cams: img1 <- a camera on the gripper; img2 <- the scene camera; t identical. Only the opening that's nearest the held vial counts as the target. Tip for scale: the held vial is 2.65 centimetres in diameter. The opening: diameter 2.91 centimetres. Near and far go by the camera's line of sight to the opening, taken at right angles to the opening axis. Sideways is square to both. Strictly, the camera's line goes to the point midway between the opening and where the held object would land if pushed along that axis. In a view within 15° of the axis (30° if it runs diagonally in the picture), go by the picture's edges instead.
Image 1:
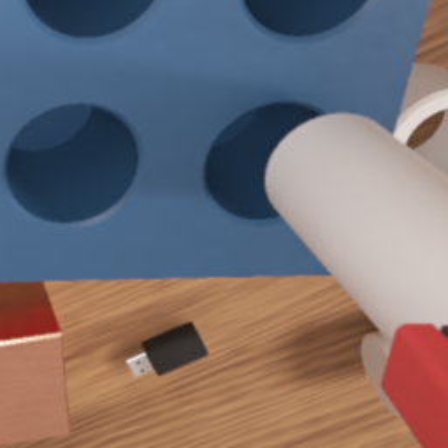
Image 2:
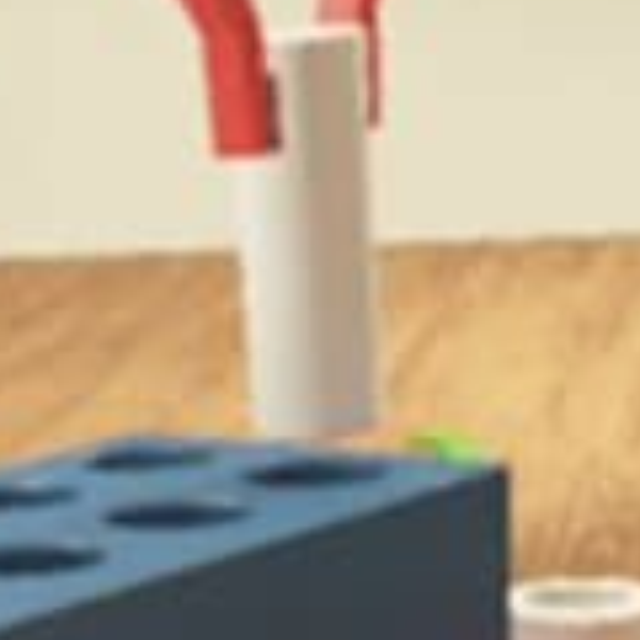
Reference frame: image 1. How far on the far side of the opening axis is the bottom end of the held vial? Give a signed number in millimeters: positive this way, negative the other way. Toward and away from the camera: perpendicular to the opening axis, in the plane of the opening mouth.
+3.0

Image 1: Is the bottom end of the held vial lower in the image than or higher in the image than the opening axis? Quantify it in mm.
higher, 7.2 mm

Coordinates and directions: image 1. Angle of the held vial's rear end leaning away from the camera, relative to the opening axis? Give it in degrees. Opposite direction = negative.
-3

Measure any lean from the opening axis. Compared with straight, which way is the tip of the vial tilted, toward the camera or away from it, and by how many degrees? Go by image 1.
Away from the camera, 3°

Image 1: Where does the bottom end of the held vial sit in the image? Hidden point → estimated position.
(327, 169)

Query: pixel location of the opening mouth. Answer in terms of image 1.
(273, 165)

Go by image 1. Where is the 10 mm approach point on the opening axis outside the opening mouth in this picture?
(296, 189)

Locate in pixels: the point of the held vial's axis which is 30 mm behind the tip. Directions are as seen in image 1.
(415, 252)

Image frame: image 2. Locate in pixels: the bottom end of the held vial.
(320, 428)

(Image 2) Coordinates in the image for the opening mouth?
(314, 473)

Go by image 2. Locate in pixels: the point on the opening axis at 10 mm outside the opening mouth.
(313, 424)

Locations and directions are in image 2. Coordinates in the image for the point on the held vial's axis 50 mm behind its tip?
(304, 180)

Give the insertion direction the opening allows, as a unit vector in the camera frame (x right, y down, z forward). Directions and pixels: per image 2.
[0.07, 0.95, 0.32]

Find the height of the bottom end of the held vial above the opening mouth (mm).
7.8 mm

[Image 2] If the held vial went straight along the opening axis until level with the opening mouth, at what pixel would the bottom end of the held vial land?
(321, 465)

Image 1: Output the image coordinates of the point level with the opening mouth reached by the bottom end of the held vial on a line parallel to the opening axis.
(307, 151)

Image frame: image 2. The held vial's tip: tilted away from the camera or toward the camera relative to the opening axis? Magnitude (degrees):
away, 1 deg

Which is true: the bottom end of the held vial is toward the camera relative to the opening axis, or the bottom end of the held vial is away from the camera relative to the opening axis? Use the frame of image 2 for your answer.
away

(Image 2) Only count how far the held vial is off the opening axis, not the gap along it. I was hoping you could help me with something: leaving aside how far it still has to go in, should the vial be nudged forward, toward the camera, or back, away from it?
forward
